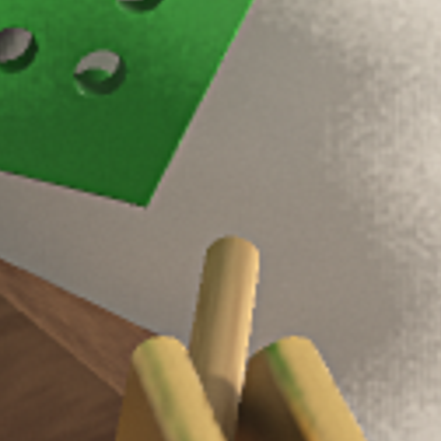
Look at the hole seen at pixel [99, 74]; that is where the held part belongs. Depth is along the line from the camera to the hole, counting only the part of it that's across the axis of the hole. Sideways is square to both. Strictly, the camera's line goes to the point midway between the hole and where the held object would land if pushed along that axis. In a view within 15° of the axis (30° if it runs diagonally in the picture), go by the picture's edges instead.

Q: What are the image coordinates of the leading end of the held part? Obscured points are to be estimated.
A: (232, 254)
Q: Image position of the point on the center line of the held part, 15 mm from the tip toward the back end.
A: (216, 359)
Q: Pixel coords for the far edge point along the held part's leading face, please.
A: (239, 270)
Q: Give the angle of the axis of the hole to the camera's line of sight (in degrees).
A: 31 deg
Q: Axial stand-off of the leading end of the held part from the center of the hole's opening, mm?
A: 25 mm
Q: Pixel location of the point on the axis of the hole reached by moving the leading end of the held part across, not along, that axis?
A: (166, 211)
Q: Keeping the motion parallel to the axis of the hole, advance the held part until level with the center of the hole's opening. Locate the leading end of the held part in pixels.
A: (159, 114)
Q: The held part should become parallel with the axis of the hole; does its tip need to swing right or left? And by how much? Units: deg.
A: left, 18 deg
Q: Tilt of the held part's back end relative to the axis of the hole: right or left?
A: left
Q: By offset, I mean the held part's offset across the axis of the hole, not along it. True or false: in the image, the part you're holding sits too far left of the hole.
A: False
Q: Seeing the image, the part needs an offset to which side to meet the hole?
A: The left
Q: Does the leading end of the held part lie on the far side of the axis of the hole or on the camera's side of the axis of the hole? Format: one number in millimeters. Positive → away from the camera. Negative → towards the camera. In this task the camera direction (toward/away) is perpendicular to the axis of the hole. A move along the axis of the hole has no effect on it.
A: 7
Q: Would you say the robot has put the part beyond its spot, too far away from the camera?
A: Yes
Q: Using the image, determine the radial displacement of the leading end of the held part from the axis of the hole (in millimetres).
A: 8 mm
